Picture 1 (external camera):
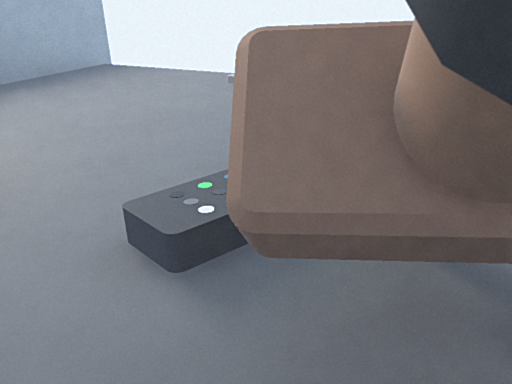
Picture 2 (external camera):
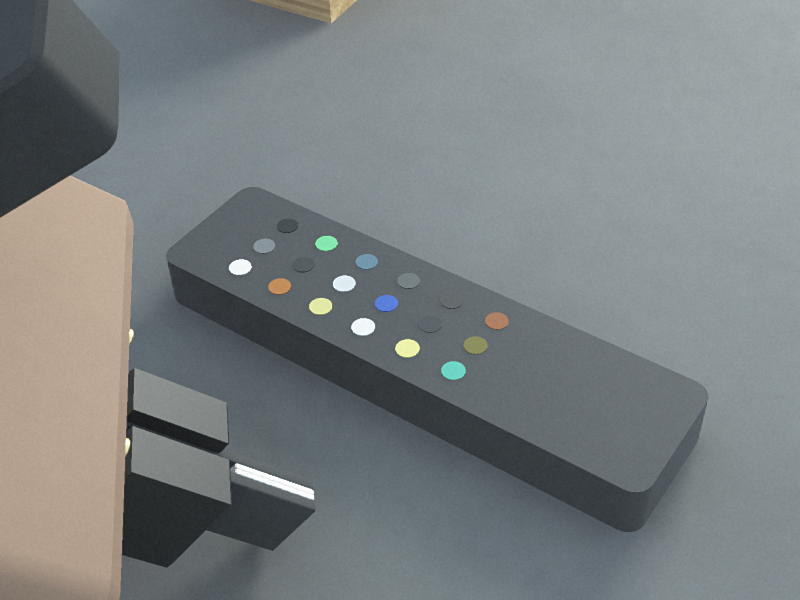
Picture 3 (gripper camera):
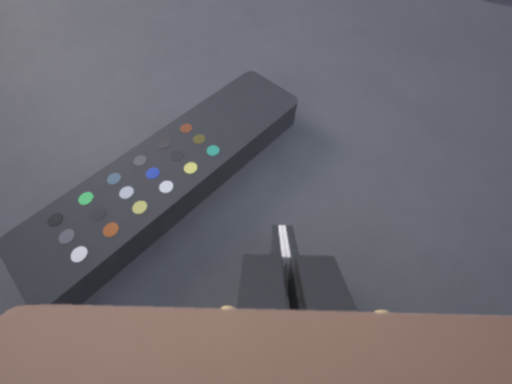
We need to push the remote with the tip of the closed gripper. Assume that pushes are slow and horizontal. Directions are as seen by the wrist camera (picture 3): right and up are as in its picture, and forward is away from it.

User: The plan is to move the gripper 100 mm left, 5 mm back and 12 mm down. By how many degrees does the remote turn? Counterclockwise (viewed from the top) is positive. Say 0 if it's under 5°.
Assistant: -11
